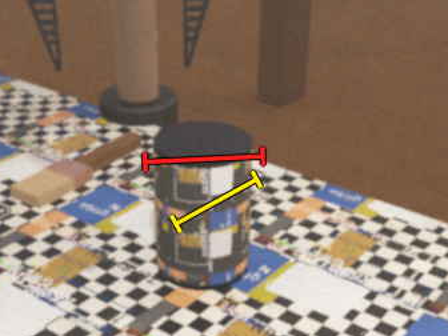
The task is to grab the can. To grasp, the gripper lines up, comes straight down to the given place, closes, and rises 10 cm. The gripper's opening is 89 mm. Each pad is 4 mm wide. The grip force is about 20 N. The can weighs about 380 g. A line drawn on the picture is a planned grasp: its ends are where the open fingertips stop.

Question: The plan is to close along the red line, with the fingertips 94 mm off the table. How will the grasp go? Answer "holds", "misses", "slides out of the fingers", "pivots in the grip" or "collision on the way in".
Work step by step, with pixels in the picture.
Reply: Open fingertips: [145, 162] and [262, 156]
Way in: clear.
The fingers overlap it by 16 mm from their tips.
Width at the pads: 73 mm
Once gripped, the pads press on it head-on.
Weight: about 380 g
Center of mass: [202, 205], 1 mm horizontally from the middle of where it's gripped
The pads can hold that.
Answer: holds
